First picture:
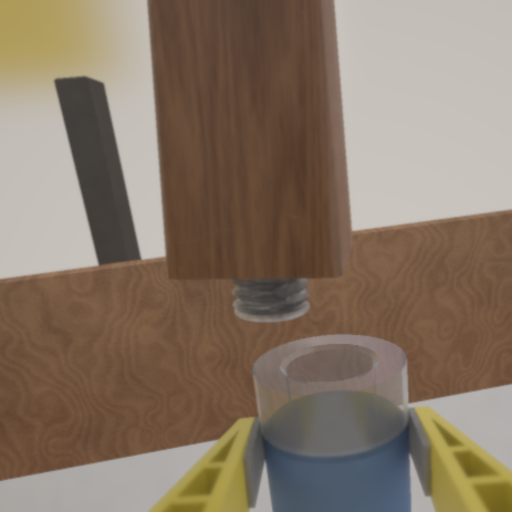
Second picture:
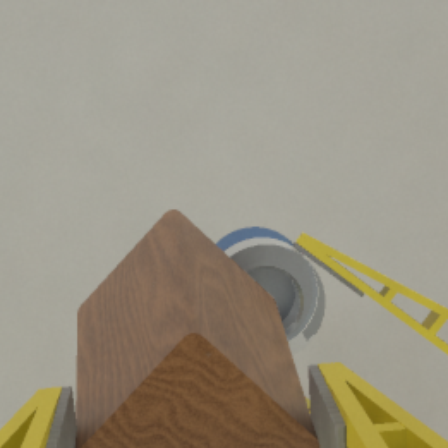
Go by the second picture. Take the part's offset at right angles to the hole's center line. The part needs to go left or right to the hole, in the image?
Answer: Right
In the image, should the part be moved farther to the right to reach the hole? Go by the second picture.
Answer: Yes
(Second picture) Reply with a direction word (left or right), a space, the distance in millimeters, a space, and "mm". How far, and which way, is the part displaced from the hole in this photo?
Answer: left 21.2 mm
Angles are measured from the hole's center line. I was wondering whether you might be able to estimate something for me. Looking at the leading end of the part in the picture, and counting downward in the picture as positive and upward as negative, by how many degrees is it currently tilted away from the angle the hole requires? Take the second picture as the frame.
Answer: +3°
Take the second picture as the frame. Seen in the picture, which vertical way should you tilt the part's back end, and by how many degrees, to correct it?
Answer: Down, 3°
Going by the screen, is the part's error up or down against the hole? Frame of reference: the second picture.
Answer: The error is up on the screen.
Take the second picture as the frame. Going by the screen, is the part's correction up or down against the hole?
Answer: The correction is down on the screen.
